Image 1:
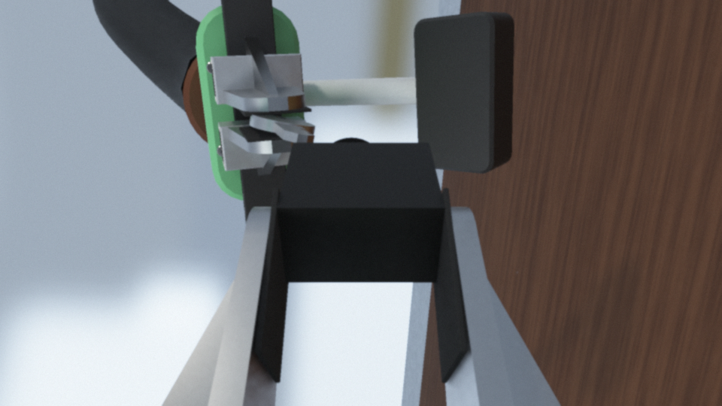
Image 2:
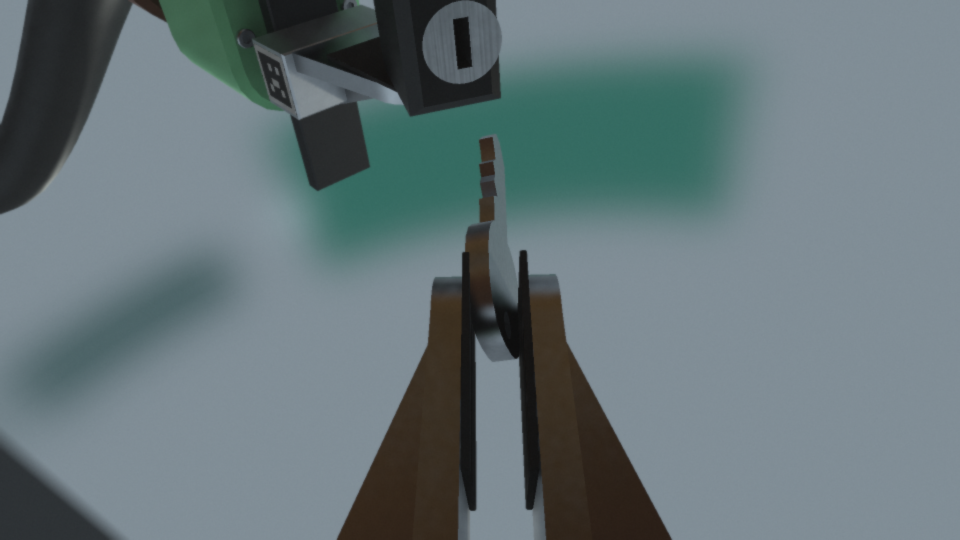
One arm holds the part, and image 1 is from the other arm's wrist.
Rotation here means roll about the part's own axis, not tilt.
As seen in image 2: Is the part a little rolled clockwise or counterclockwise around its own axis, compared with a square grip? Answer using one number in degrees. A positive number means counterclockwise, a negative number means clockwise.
14

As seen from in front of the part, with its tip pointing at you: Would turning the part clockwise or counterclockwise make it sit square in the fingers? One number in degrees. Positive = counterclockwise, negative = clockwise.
14

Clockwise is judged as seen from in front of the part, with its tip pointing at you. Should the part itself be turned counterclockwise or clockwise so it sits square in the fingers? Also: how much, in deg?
counterclockwise, 14°

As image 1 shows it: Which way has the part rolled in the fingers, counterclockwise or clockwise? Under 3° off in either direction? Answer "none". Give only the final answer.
clockwise
